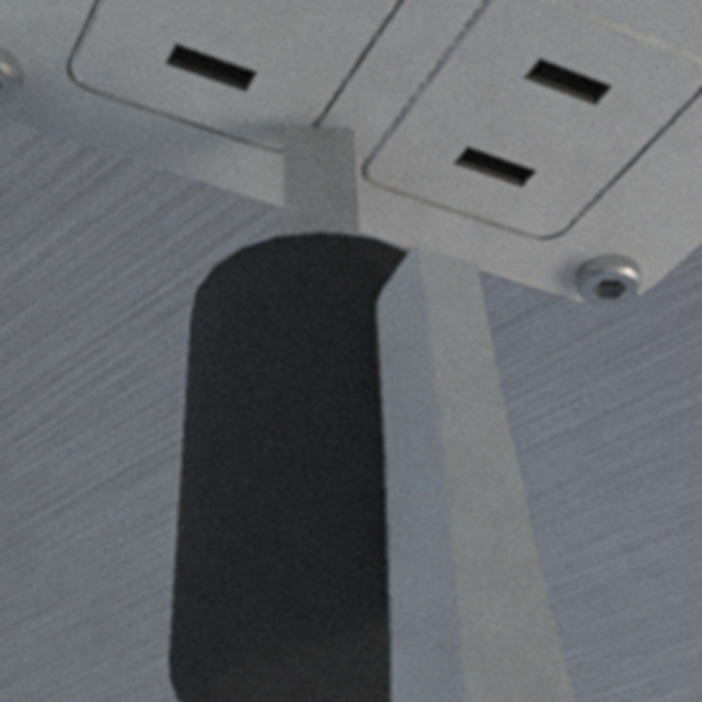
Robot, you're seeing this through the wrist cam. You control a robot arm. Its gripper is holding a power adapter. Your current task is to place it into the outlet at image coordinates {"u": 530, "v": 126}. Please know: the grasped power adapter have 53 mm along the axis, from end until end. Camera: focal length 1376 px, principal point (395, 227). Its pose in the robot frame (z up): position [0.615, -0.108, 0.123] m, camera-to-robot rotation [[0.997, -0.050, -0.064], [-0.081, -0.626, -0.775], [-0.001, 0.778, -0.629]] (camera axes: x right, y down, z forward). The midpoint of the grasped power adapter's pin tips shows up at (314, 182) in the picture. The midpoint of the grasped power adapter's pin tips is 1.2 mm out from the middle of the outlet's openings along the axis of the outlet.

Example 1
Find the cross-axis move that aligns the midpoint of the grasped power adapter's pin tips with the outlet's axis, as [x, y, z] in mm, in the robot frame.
[20.4, 4.9, 0.0]
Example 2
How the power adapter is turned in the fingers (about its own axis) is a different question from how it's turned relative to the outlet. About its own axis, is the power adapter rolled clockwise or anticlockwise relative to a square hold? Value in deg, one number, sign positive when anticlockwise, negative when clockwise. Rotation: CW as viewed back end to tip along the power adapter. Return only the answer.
22
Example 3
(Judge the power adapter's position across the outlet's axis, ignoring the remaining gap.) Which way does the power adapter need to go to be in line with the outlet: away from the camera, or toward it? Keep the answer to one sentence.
It needs to go toward the camera.
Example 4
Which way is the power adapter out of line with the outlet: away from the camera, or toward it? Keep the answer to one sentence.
It is out of line away from the camera.
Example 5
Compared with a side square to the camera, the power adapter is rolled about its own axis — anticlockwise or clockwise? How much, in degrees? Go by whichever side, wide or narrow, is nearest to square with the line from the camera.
4° clockwise
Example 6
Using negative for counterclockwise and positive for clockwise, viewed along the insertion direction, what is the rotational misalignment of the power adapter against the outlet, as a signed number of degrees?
-22°
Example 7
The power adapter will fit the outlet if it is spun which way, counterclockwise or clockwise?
clockwise
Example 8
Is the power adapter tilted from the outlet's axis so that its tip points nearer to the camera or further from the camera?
Further
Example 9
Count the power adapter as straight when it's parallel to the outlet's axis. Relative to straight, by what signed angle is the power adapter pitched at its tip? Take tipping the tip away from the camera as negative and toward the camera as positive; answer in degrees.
-7°
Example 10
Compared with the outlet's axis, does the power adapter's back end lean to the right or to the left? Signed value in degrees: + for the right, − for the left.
4
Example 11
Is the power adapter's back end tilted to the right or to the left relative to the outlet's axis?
Right
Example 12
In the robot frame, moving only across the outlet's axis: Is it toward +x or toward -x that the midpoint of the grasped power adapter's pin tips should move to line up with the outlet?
+x
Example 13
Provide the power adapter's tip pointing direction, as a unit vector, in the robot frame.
[-0.07, -0.12, -0.99]
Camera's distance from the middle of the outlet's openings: 12.7 cm
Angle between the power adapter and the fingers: 0°
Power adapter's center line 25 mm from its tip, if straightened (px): (303, 410)
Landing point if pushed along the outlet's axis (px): (315, 173)
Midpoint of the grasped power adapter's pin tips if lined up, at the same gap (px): (531, 135)
